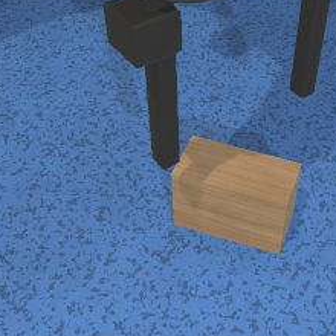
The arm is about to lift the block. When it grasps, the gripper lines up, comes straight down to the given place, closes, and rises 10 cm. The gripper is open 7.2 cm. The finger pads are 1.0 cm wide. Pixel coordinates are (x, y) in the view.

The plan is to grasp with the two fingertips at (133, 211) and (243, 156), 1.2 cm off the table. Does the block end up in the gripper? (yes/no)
no
